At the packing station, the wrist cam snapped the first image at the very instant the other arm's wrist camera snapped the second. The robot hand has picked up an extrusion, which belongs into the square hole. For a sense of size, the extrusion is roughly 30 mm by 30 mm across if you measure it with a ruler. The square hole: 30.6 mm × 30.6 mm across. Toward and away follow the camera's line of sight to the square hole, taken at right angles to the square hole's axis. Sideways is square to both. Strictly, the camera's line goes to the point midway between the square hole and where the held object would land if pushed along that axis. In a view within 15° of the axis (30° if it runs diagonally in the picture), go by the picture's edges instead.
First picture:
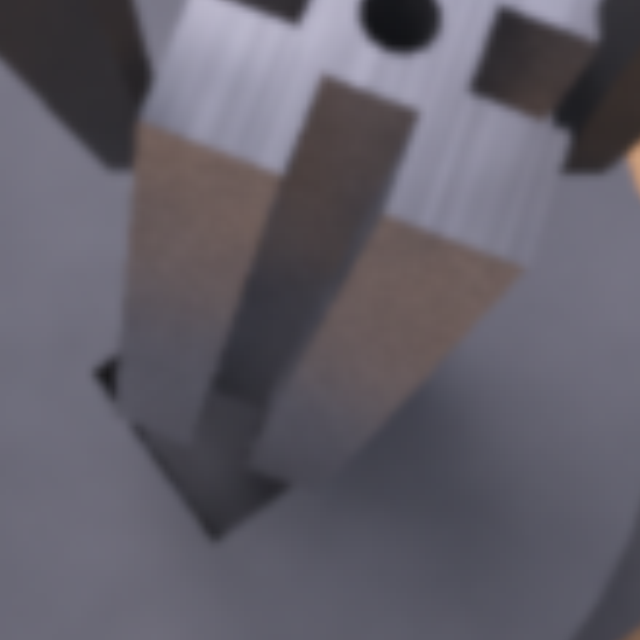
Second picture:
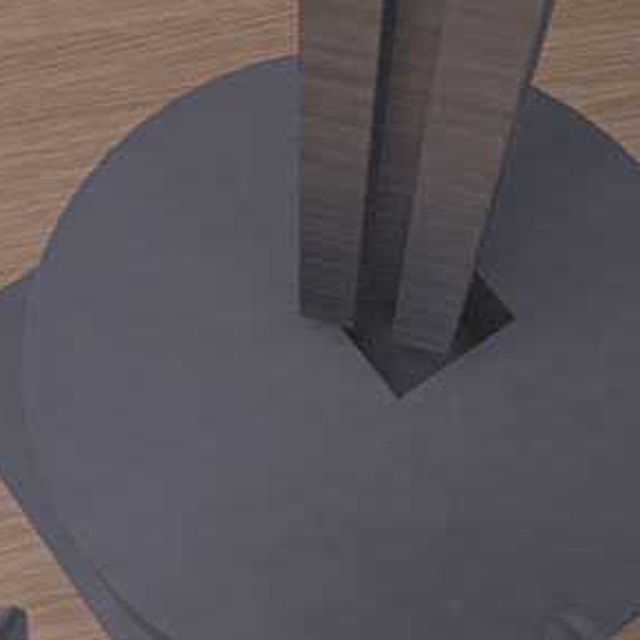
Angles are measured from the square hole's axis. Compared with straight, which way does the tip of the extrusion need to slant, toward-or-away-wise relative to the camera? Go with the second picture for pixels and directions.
Away from the camera
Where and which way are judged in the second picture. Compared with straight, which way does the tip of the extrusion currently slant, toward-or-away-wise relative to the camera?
Toward the camera
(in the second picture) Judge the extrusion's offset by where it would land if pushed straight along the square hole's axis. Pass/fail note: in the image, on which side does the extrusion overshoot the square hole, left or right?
Left
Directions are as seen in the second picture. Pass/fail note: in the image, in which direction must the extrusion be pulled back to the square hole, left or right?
Right
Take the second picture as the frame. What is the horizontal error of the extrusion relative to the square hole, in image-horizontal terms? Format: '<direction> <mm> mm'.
left 5 mm
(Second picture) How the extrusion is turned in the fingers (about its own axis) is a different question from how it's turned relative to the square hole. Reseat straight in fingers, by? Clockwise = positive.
-20°
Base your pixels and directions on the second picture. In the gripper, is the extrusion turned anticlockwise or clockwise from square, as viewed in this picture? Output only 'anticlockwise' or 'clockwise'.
clockwise
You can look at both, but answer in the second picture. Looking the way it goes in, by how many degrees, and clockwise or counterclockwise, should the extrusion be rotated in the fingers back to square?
It should be rotated 20° counterclockwise back to square.
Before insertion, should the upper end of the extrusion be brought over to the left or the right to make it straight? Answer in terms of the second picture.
right
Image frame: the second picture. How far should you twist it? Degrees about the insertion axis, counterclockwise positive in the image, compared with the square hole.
-34
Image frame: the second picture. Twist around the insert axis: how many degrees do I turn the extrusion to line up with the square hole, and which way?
34°, clockwise
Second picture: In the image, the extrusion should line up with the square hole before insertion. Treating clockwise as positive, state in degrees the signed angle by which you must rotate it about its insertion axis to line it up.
+34°
